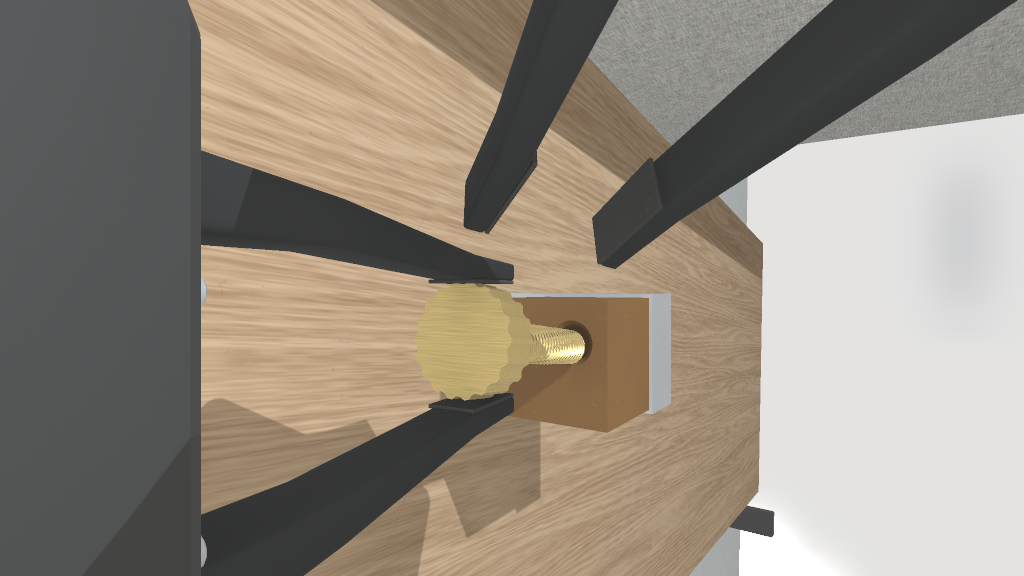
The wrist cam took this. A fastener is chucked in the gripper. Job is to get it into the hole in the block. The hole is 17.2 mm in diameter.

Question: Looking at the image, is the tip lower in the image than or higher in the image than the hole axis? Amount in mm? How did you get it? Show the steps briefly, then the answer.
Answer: Tip at (569, 346), hole at (571, 343)
Gap along the axis ≈ 2.8 mm
Pushed straight in, it lands at (572, 346)
Its miss has a component of 3.2 px down in the image
Scale that way ≈ 2.16 px/mm
Offset = 3.2 / 2.16 = 1.5 mm
Final answer: Lower, 1.5 mm
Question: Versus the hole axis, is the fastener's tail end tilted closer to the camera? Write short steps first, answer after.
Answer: If it were straight, the fastener would be seen about 29° from end-on
It's seen about 24° from end-on
Its tail end leans 29 - 24 = 5° closer to the camera, so its tip points farther from the camera
Final answer: Yes
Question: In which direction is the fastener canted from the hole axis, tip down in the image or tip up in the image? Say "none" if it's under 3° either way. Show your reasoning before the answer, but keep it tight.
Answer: Tip at (569, 346)
50 mm back along its center line: (515, 343)
If it were straight, that would be at (508, 358)
The difference has a component of 13.9 px up in the image
At about 2.64 px/mm, that's 13.9 / 2.64 = 5.3 mm
Its tail end leans asin(5.3 / 50) = 6° that way, so its tip points down in the image
Final answer: Down
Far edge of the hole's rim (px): (556, 346)
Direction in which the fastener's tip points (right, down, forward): [0.51, 0.12, 0.85]
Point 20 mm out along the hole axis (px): (550, 347)
